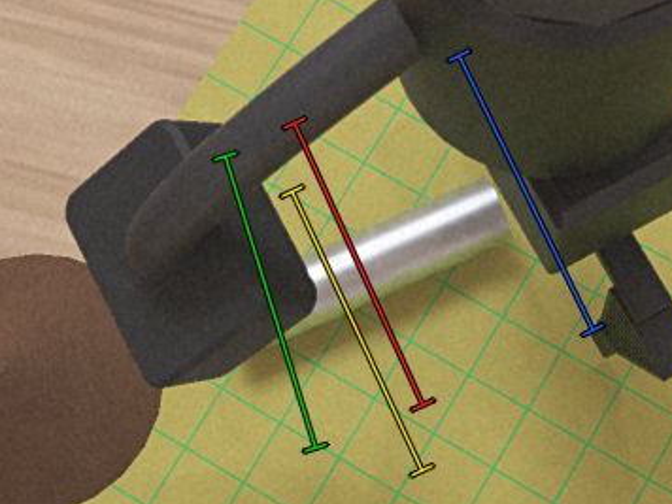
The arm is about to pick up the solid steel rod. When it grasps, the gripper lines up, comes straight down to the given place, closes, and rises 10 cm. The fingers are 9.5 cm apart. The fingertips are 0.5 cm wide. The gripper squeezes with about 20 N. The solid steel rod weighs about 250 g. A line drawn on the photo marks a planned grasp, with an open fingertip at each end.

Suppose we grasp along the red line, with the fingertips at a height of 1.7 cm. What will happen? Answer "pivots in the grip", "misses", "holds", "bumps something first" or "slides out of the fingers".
slides out of the fingers
